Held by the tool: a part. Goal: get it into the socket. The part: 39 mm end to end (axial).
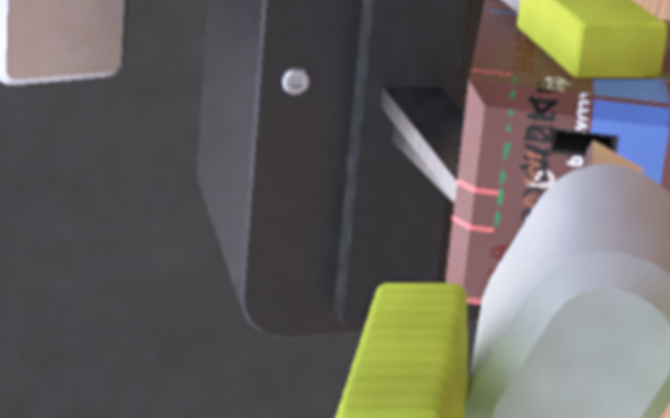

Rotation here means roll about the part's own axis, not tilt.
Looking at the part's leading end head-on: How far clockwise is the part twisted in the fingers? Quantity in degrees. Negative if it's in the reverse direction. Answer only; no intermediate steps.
-30
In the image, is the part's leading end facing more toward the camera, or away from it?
Away
